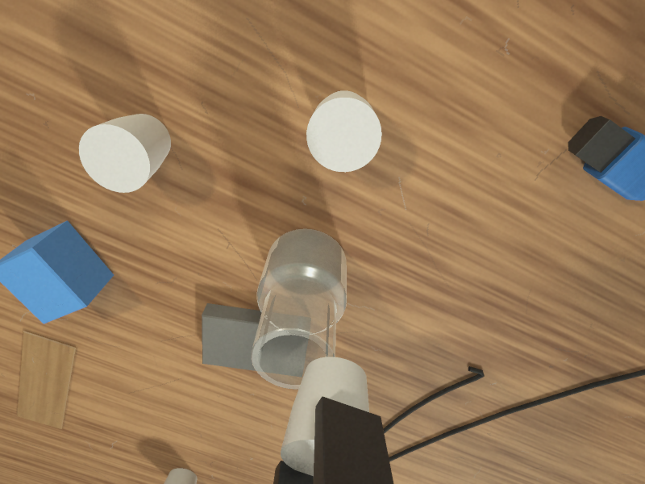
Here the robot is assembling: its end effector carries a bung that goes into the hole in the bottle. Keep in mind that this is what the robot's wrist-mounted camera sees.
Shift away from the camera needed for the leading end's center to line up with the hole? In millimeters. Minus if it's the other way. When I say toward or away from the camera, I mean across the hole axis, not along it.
+2.9
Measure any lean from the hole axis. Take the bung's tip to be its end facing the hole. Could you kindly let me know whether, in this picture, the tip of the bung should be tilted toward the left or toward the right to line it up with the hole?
The tip should be tilted toward the left.
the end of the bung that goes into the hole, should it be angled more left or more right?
left
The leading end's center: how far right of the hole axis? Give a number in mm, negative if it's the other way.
+15.8
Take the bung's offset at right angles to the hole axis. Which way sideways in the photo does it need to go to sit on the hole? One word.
left
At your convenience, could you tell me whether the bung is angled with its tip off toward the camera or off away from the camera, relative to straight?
Toward
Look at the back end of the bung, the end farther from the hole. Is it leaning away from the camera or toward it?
Away
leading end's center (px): [335, 375]
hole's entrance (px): [292, 361]
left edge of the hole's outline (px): [258, 358]
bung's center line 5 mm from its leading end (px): [334, 388]
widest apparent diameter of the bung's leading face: 61 px
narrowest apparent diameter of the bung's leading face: 34 px
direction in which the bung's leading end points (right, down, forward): [0.15, -0.62, 0.77]
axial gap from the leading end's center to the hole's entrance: 7.4 mm
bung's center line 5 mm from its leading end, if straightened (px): [335, 387]
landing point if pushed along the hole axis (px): [336, 359]
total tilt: 11 degrees
